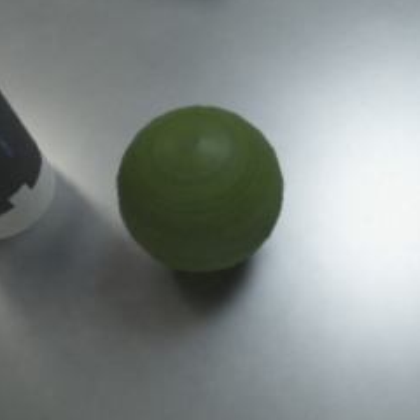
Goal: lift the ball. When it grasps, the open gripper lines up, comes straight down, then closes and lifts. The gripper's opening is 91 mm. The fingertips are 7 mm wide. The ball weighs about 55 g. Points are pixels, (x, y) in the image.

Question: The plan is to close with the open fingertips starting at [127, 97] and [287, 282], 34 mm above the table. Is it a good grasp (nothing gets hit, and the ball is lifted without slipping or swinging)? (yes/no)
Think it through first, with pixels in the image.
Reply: Way in: clear.
The fingers overlap it by 23 mm from their tips.
Width at the pads: 54 mm
Once gripped, the pads press on it about 10° from head-on.
Weight: about 55 g
Center of mass: [201, 189], 0 mm horizontally from the middle of where it's gripped
The pads can hold that.
Answer: yes
